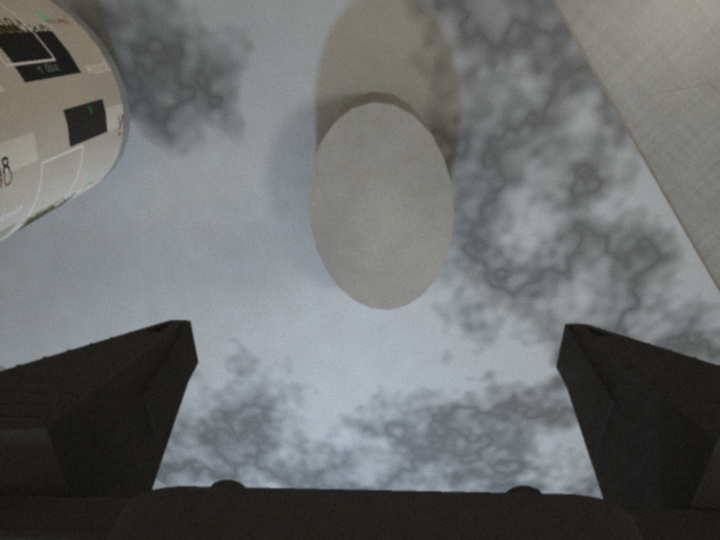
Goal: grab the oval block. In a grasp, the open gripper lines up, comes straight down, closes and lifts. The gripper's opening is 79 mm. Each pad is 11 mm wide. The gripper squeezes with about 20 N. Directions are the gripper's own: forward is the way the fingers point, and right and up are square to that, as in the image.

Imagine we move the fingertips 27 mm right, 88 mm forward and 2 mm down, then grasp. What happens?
A finger hits the oval block on the way in.

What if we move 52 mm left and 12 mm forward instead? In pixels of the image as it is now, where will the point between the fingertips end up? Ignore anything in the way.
[159, 312]

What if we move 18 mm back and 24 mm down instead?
[373, 488]

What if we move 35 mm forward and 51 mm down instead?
[374, 410]

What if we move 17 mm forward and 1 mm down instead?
[375, 306]

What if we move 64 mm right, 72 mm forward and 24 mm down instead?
[551, 285]

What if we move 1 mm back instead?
[375, 346]

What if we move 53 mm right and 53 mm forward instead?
[546, 245]
